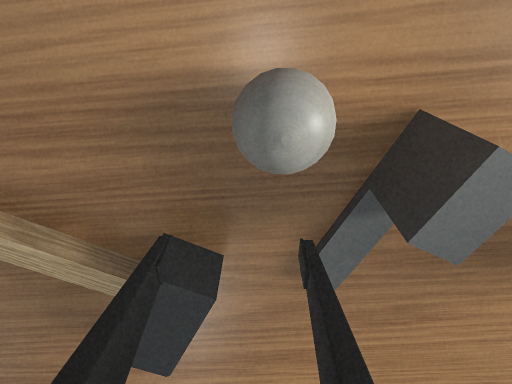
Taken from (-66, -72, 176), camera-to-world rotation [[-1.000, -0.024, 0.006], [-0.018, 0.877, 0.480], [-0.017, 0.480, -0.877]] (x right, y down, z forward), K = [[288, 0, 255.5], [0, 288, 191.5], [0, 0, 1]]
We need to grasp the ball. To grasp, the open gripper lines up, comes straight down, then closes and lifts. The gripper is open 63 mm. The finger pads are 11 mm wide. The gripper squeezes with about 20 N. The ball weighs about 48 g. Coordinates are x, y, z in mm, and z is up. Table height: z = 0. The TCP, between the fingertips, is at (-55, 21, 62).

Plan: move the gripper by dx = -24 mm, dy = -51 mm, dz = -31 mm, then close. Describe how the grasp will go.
It's held firmly, and lifts cleanly.
